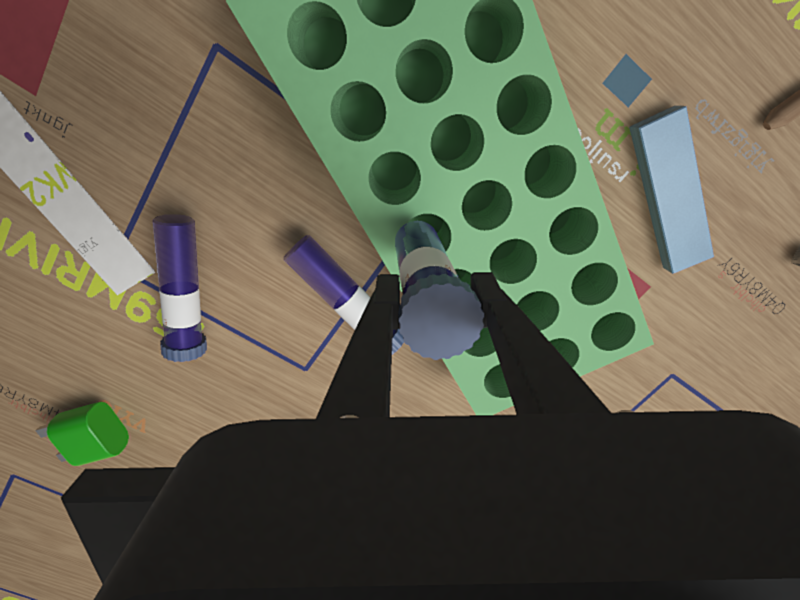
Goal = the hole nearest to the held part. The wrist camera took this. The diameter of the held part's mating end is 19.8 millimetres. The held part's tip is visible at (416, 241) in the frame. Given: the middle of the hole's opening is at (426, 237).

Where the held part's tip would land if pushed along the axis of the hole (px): (415, 236)
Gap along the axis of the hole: 7.6 mm
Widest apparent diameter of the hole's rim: 50 px
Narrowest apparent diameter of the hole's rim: 47 px
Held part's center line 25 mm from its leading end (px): (421, 259)
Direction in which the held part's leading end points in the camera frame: [-0.07, -0.41, 0.91]
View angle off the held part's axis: 18 deg

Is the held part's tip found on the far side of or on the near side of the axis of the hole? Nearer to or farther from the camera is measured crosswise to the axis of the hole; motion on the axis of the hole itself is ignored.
Near side
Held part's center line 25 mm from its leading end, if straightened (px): (419, 259)
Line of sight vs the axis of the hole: 17 deg
